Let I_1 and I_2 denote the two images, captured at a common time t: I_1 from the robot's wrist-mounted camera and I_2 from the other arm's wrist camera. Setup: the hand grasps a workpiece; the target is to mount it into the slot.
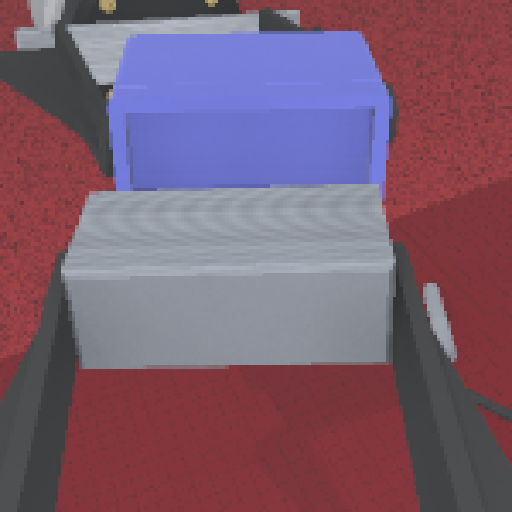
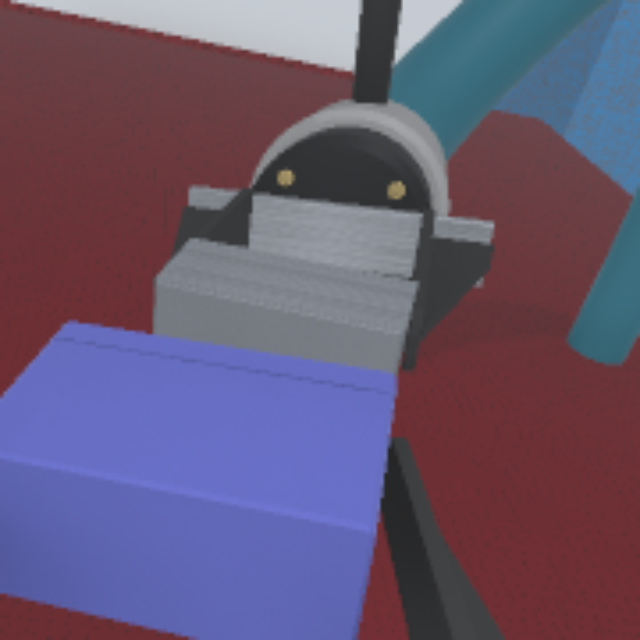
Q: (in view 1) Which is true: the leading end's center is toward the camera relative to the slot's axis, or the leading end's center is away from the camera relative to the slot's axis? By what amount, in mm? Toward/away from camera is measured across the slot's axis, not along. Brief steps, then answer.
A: View 1: leading end at (236, 232), slot at (250, 155)
View 2: leading end at (269, 348), slot at (219, 413)
Let g be the gap along the axis, d the offset away from view 1's camera, and s the offset to the right in view 1
s ≈ -3.5 mm
In view 1 it looks 13.8 mm out along the axis: 0.46 g + 0.89 d + 0.02 s = 13.8
In view 2 it looks 15.9 mm out along the axis: 0.58 g - 0.79 d - 0.22 s = 15.9
Solving: g = 27.8 mm, d = 1.2 mm
Final answer: away, 1.2 mm
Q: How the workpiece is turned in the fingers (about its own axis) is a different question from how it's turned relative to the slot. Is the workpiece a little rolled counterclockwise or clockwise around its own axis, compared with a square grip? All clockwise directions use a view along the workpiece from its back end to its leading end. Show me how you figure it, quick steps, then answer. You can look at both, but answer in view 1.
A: Across its leading end, its midline runs from (103, 236) to (370, 228)
Square in the fingers, that would run from (102, 231) to (370, 233)
So it's rolled about 2° counterclockwise
Final answer: counterclockwise
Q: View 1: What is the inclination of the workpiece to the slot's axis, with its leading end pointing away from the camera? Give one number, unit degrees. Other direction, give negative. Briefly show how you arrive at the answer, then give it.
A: If it were straight, the workpiece would be seen about 32° from end-on
It's seen about 33° from end-on
Its back end leans 33 - 32 = 1° away from the camera, so its leading end points toward the camera
Final answer: -1
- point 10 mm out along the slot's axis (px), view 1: (251, 178)
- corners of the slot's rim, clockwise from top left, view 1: (124, 112), (375, 107), (368, 195), (132, 200)
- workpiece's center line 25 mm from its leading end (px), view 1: (230, 320)
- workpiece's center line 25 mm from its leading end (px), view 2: (296, 298)
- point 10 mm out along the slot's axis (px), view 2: (232, 384)
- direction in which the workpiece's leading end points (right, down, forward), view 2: [-0.32, 0.48, -0.82]
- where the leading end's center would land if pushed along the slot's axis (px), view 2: (238, 423)
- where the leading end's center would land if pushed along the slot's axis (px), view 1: (234, 161)
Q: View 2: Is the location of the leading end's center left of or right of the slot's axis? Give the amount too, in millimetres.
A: right, 3.7 mm
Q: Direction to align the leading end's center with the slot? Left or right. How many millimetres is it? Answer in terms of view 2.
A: left, 3.7 mm
